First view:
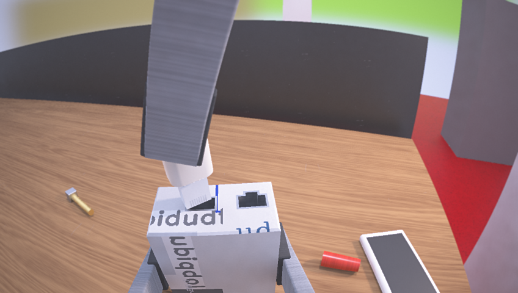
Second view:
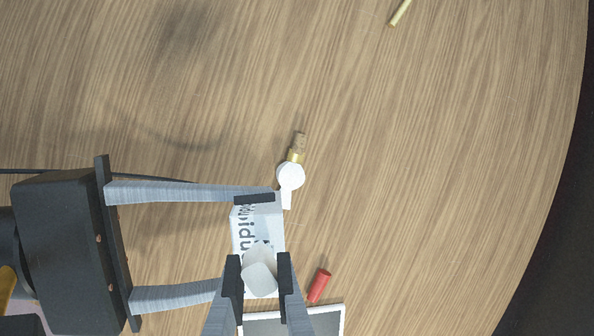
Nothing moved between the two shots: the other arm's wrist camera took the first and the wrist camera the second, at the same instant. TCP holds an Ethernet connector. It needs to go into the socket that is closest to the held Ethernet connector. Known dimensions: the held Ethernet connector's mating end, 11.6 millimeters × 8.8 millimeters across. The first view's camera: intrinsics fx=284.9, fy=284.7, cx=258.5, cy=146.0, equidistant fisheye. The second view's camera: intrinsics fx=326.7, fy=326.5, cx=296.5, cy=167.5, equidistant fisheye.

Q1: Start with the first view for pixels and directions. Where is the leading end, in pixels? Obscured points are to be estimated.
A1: [196, 200]

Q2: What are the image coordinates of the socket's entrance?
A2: [201, 203]

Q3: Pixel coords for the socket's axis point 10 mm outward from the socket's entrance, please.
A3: [198, 186]

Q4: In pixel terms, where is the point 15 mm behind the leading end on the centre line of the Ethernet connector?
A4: [189, 173]

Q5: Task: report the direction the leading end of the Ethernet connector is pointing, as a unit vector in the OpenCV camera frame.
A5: [0.05, 0.83, 0.55]

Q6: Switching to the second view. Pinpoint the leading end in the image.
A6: [262, 250]

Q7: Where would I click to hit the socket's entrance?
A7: [262, 251]

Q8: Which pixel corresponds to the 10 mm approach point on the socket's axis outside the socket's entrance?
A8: [262, 258]

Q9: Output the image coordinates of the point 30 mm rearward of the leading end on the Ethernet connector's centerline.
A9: [260, 271]

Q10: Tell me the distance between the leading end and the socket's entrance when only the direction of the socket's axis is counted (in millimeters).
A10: 2.3 mm

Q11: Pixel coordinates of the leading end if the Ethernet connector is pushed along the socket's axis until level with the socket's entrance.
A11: [262, 248]

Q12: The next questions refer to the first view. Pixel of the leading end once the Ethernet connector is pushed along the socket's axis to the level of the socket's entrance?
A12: [197, 203]

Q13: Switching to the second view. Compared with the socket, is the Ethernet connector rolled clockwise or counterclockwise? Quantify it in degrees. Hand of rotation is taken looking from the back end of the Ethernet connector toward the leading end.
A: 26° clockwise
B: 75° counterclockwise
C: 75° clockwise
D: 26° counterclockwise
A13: D

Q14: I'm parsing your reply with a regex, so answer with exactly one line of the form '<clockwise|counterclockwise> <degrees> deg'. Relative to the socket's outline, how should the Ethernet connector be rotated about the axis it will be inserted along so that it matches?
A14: clockwise 26 deg

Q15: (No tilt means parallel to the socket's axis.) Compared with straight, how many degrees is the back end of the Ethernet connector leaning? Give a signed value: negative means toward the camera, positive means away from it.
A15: -3°

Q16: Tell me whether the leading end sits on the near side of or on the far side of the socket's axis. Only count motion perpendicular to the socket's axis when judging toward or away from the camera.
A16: near side

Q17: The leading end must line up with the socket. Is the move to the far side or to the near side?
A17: far side
